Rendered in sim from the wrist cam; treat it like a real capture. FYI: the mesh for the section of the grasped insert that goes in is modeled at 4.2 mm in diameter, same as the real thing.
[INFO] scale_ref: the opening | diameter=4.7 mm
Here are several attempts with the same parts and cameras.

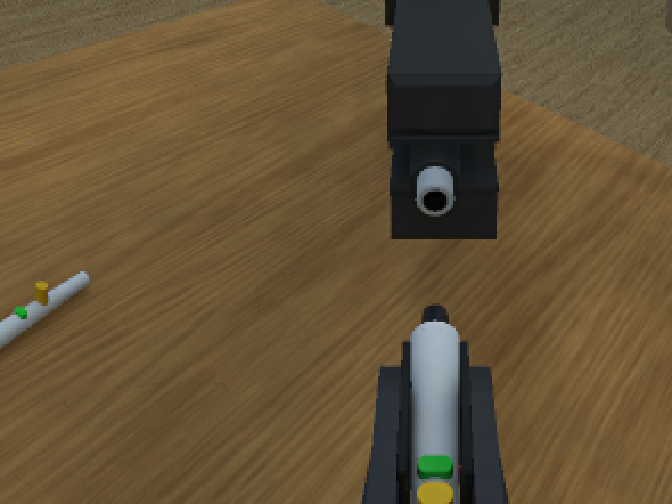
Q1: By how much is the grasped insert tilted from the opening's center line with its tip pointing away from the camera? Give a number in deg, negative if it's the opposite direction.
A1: 0
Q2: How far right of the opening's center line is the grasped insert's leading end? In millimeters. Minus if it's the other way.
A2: 0
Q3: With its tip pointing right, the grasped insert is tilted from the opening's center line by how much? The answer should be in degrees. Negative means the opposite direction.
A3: 0
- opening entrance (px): (435, 201)
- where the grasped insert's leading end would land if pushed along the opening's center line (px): (435, 201)

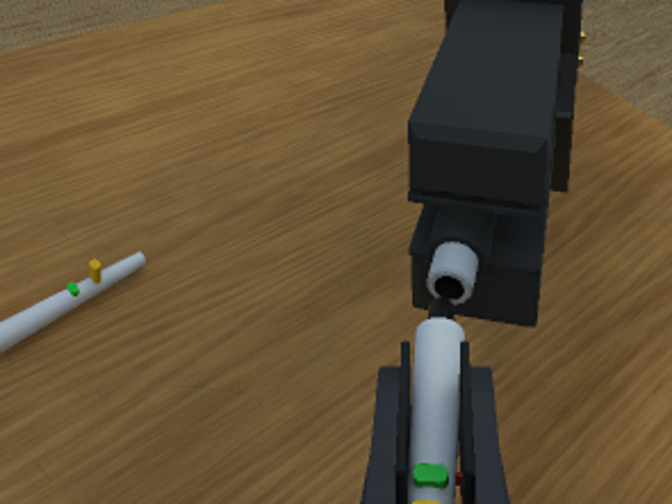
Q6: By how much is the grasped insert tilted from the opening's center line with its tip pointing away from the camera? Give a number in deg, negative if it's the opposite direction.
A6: -1
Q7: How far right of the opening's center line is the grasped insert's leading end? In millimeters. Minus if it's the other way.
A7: 0
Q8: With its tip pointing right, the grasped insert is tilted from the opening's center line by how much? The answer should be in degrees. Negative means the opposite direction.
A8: -9
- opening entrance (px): (449, 288)
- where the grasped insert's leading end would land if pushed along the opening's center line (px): (443, 298)

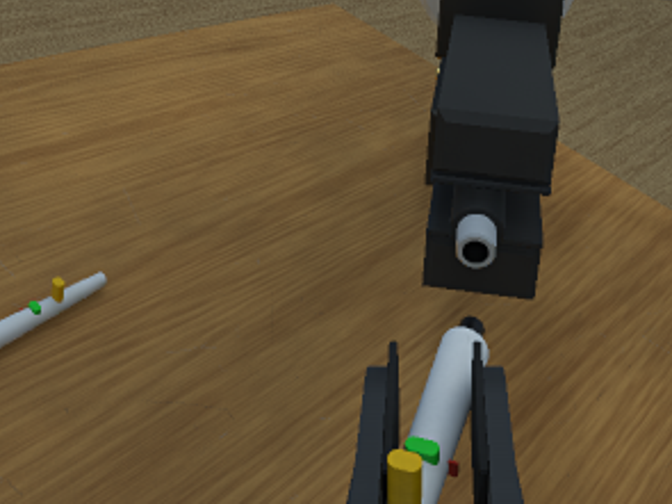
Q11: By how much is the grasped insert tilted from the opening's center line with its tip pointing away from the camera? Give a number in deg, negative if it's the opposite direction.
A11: 5
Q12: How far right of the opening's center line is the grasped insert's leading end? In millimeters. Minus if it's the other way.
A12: 0
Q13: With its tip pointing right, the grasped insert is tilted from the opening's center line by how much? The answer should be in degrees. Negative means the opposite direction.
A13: 11
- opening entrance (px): (475, 252)
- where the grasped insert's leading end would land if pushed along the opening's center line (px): (476, 253)

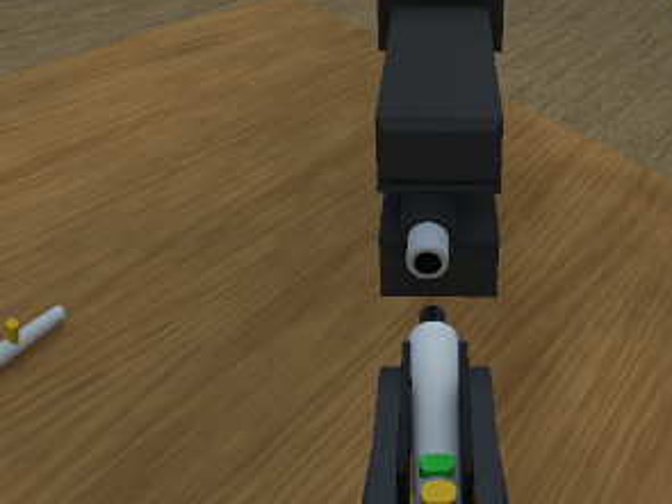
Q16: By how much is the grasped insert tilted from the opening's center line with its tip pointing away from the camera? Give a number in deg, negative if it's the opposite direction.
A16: 1
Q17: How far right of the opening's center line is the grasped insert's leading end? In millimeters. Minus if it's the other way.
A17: 1
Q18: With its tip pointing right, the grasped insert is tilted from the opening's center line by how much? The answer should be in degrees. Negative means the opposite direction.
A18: -2
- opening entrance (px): (427, 263)
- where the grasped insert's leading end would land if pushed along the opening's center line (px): (433, 262)

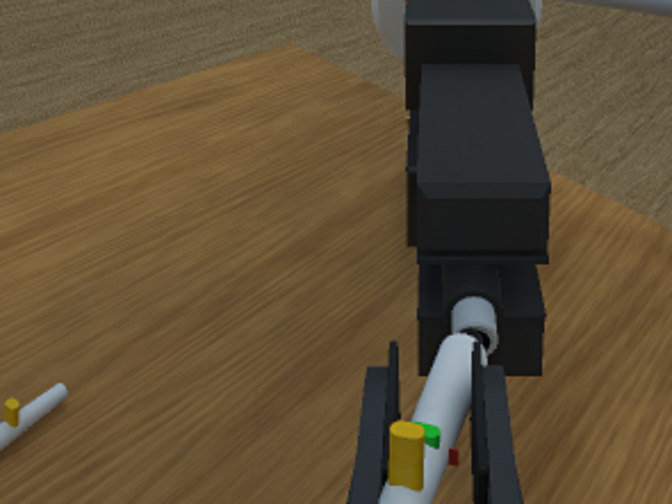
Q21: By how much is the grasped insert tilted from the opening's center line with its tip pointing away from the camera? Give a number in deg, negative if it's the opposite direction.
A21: 14
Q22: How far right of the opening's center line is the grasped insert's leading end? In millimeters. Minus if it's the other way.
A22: -1
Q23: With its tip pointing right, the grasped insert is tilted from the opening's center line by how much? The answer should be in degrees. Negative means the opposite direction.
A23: 14
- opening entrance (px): (475, 342)
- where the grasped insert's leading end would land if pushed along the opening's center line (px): (469, 326)

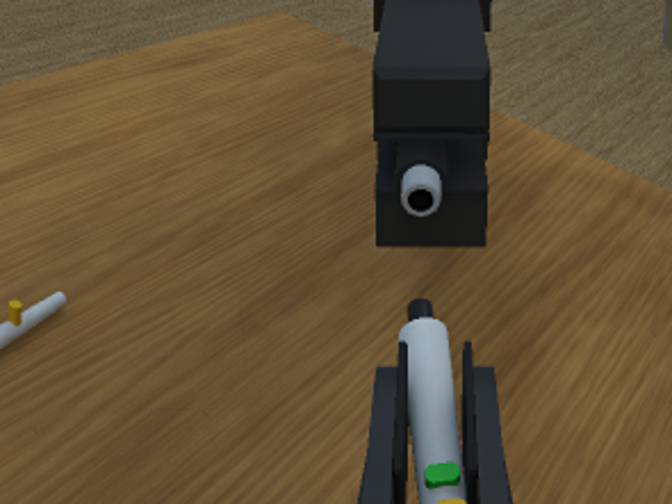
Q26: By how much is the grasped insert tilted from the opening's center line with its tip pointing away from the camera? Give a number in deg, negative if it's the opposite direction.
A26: -9
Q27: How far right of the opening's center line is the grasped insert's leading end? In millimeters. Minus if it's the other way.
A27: 0
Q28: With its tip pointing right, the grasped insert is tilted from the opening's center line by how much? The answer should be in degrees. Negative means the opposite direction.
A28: -7
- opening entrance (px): (420, 200)
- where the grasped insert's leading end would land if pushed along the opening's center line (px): (421, 218)

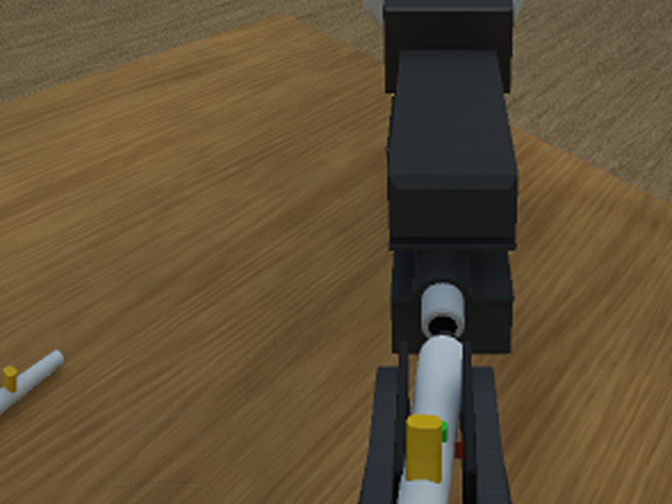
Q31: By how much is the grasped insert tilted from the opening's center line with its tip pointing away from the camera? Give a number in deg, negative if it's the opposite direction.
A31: 20
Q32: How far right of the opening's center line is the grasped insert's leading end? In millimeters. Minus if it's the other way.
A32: 0
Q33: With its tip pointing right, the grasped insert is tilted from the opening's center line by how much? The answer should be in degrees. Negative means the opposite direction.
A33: 5
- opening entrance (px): (442, 327)
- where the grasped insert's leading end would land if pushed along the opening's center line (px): (445, 308)

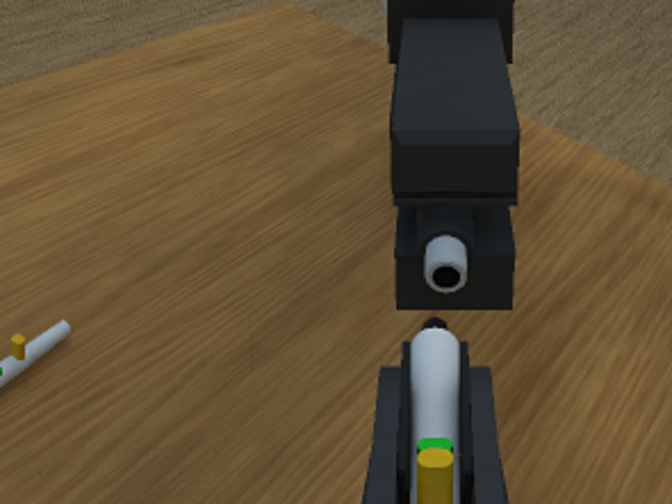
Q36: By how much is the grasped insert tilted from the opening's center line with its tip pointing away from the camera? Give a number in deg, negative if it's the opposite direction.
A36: 10
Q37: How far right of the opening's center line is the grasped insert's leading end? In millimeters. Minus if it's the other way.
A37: -2
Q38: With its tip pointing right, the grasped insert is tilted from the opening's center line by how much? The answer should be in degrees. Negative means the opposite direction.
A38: 0
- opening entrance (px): (446, 277)
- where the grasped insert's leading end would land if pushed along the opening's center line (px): (434, 276)
